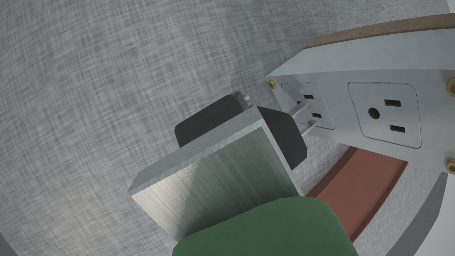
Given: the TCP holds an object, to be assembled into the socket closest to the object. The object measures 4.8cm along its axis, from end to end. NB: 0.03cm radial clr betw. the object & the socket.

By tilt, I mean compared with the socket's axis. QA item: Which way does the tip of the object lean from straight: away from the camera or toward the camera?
The tip leans 4° toward the camera.
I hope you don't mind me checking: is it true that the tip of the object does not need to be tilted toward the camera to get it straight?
Yes
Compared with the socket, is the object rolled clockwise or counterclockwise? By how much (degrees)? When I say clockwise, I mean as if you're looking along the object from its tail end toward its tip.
Counterclockwise, 1°
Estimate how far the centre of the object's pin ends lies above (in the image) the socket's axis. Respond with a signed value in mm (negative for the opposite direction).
-1.7
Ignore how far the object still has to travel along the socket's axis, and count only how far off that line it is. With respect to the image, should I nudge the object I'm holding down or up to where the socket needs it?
up
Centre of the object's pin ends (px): [305, 110]
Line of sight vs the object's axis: 63°
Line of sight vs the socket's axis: 58°
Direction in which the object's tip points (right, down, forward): [0.81, -0.57, 0.14]
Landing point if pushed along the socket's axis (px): [308, 107]
